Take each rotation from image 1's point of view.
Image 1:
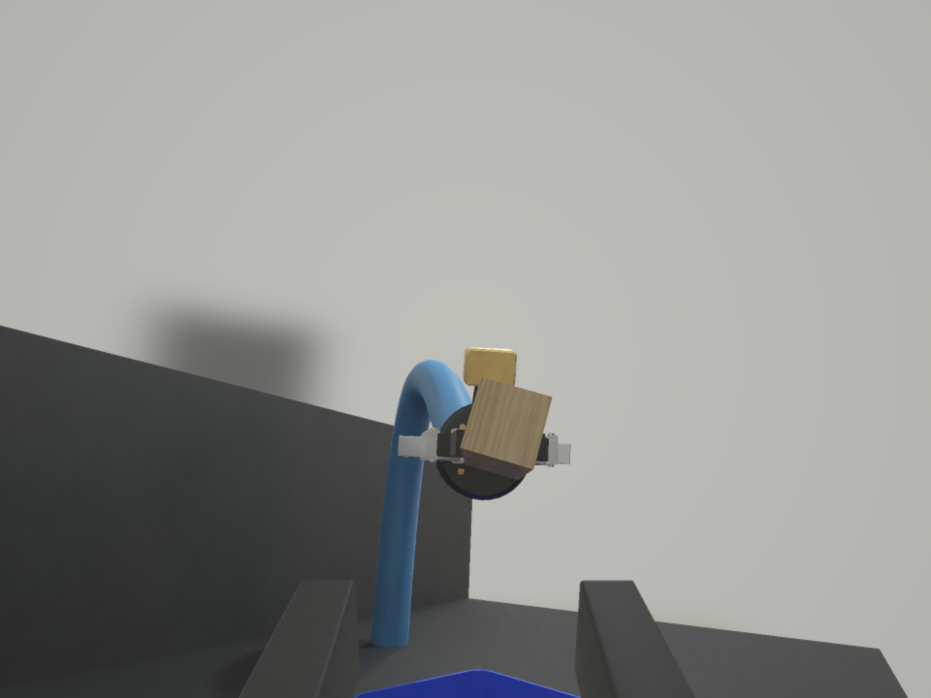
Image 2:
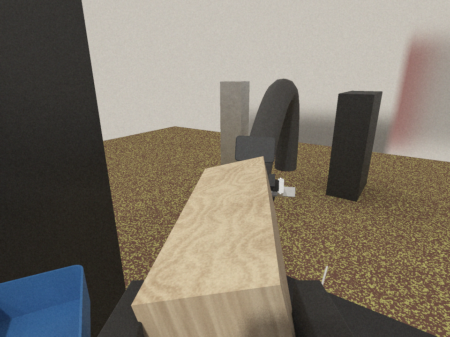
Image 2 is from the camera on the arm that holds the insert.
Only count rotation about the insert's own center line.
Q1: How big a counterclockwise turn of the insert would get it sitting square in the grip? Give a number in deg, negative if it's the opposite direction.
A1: 14
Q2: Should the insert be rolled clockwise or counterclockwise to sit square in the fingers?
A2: Counterclockwise
